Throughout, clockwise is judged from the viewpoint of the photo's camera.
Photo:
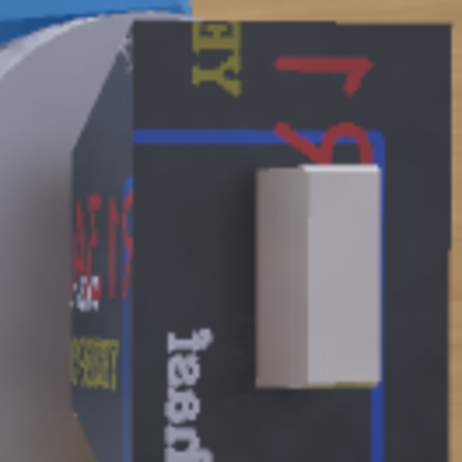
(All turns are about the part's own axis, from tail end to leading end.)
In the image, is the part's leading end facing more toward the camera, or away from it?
toward
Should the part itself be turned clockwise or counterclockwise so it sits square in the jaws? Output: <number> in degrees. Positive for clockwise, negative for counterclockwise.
-5
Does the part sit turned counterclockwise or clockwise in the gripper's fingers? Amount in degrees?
clockwise, 5°
